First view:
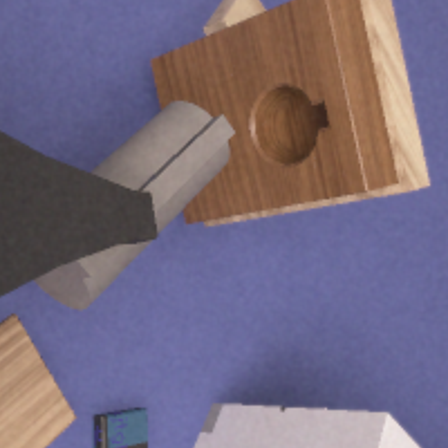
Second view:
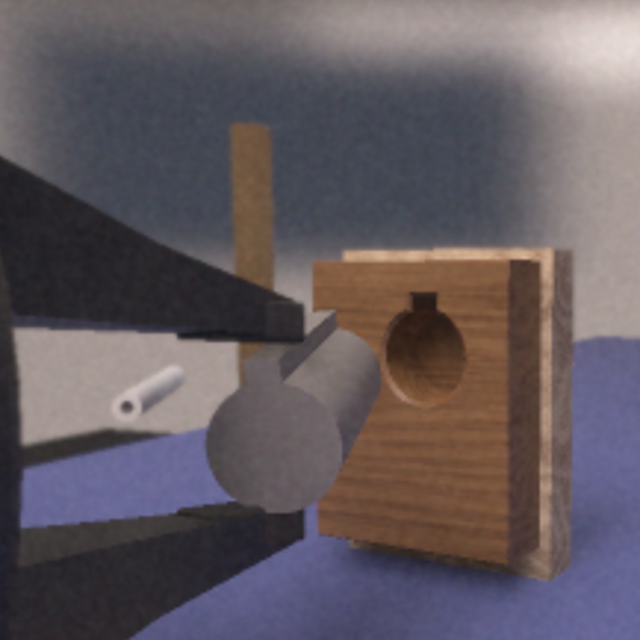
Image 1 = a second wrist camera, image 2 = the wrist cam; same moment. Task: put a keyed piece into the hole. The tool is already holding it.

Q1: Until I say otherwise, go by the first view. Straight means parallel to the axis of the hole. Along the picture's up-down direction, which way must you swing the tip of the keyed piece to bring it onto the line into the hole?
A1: Downward

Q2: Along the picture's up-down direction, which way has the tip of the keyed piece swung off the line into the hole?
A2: Upward

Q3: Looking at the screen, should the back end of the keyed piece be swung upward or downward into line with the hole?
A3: upward

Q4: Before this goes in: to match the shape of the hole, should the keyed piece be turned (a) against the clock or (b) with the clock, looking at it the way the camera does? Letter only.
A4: b

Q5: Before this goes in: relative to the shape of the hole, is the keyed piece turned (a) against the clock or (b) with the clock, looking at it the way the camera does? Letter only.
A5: a

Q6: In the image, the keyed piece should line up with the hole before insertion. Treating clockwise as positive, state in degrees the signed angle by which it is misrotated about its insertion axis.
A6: -4°

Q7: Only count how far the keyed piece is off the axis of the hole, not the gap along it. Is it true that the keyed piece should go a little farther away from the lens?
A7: No

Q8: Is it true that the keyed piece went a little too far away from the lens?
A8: Yes

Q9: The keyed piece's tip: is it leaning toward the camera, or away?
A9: toward

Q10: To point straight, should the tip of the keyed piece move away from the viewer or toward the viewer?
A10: away

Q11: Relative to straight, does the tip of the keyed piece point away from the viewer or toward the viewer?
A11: toward
